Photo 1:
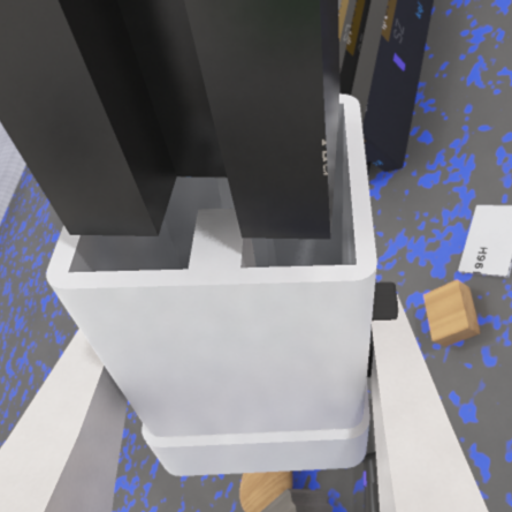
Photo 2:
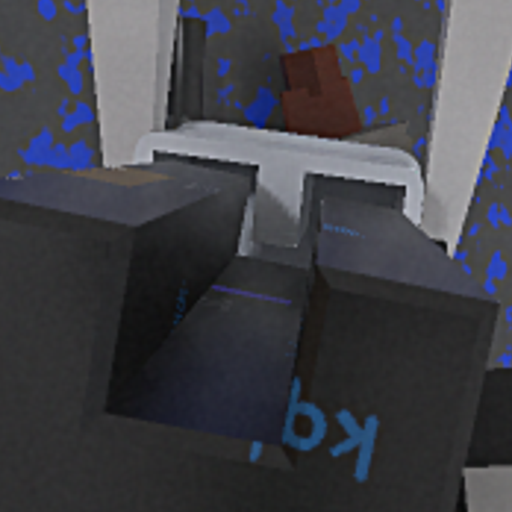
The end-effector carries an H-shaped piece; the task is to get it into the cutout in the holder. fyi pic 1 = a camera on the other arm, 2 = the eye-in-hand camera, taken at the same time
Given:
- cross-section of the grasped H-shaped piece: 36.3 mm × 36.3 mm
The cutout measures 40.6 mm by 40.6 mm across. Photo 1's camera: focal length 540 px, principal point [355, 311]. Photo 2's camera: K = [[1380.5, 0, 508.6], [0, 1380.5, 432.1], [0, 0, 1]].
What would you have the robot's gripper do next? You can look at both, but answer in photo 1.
Turn the H-shaped piece 4° counterclockwise, as seen from its tail end. Then slide it straight in.

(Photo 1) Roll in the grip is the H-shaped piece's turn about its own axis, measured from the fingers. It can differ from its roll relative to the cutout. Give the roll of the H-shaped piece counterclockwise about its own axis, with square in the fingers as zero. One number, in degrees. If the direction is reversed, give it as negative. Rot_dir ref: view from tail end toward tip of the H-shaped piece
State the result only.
-14

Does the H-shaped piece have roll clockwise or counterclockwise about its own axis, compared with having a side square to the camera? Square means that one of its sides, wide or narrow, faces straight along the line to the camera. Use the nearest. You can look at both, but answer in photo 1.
Clockwise

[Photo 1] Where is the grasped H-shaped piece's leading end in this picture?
[222, 158]

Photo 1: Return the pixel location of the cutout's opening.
[226, 175]

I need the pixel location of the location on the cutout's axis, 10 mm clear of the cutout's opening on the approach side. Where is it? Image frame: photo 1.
[215, 121]

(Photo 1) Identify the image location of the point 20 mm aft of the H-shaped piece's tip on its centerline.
[192, 33]

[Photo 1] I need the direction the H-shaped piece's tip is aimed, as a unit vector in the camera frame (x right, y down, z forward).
[-0.01, 0.58, 0.82]

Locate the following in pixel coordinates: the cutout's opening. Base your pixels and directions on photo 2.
[268, 292]

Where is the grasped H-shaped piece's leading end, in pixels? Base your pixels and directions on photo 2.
[267, 296]

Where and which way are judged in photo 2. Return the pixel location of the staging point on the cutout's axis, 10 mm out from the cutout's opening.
[263, 300]

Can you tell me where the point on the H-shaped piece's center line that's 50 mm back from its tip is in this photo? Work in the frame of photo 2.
[249, 338]

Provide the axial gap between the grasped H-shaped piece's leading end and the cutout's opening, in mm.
3.2 mm

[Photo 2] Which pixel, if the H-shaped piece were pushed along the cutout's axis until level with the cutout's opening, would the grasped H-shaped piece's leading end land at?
[268, 294]

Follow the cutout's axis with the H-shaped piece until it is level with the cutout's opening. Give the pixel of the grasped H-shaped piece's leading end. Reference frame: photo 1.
[226, 174]

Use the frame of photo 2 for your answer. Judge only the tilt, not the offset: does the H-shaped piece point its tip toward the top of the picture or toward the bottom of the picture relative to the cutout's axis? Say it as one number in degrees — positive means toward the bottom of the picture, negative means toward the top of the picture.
1
